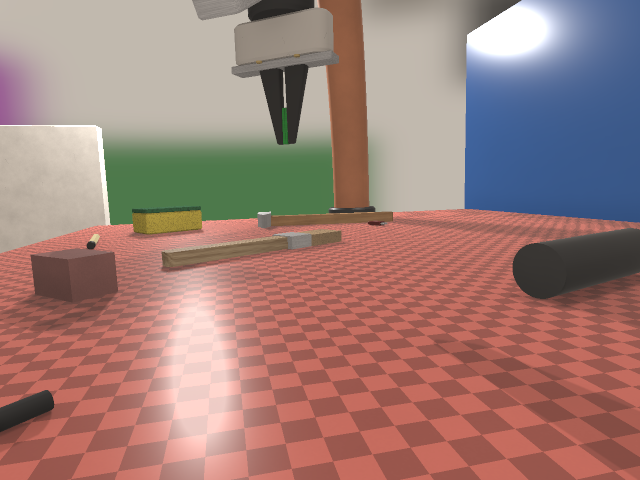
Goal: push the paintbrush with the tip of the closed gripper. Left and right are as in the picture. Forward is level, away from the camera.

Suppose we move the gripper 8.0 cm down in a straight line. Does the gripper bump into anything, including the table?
No.
